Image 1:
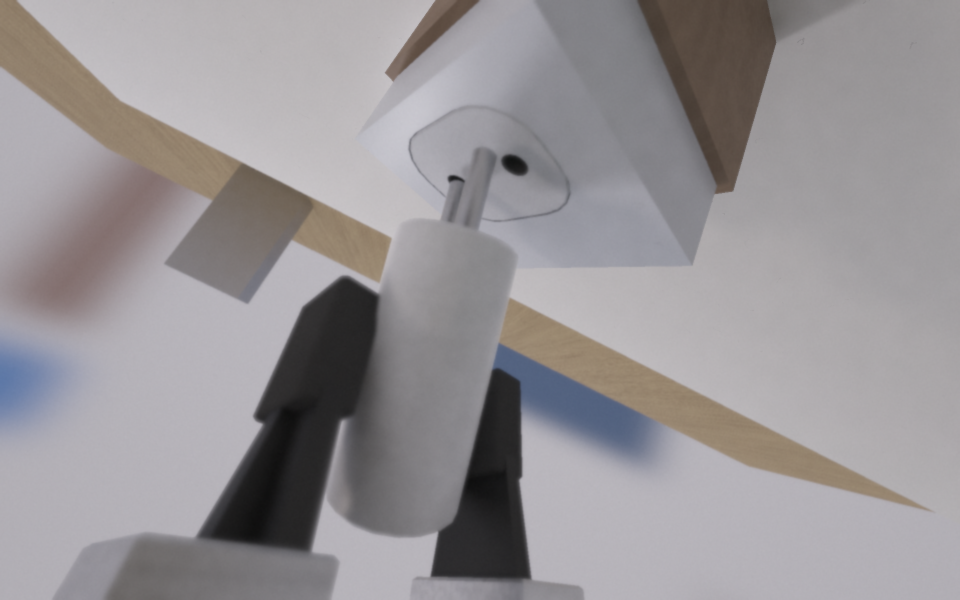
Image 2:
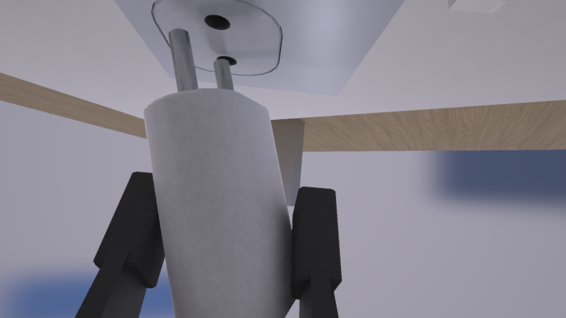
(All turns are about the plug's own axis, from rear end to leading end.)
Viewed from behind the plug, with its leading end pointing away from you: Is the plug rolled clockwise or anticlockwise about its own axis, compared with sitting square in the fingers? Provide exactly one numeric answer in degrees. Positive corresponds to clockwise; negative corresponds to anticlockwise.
-20
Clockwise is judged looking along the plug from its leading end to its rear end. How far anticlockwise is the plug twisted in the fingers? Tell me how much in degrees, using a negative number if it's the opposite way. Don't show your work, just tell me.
-20
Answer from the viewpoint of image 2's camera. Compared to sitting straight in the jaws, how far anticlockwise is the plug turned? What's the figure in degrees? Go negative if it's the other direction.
20
